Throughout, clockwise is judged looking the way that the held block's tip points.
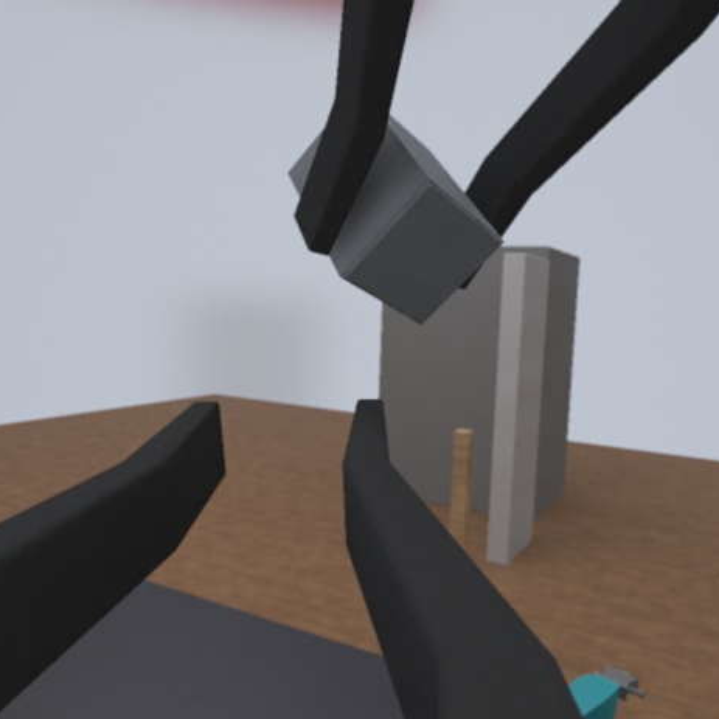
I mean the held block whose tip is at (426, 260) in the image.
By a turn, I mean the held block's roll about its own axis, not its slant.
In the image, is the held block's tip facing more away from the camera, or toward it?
Toward

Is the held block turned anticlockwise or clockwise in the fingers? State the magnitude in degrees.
Anticlockwise, 17.4°
